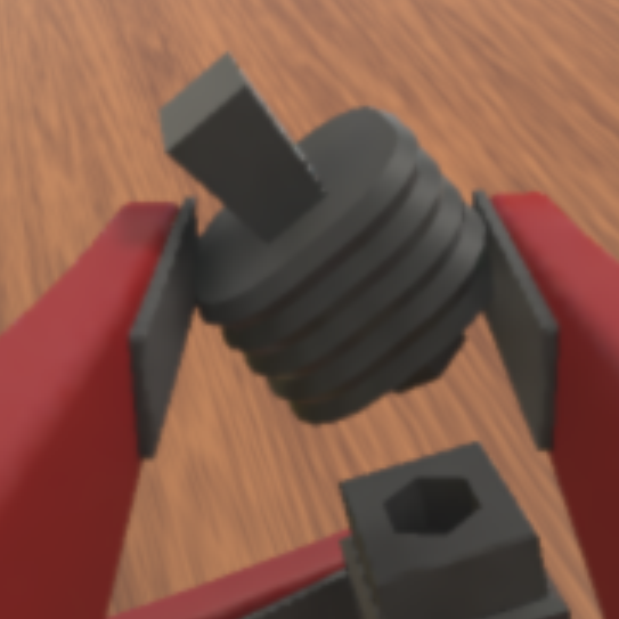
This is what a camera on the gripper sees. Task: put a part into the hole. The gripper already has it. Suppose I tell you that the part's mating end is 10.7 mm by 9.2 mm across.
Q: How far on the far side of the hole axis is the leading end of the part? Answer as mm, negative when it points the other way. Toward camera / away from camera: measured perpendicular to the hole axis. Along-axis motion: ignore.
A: 0.2

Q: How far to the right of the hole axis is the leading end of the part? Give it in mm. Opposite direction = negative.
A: 2.6

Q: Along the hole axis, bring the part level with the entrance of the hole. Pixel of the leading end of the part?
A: [454, 499]

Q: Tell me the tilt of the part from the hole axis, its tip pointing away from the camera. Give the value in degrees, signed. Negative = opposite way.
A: 3

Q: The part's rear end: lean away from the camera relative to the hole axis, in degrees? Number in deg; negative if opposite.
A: -3

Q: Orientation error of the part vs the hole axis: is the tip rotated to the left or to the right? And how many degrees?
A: Right, 26°

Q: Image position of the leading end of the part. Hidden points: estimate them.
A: [425, 356]

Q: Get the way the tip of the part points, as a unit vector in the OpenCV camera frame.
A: [0.62, 0.70, 0.36]

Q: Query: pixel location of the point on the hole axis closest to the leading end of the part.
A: [400, 362]

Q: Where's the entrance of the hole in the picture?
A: [431, 504]
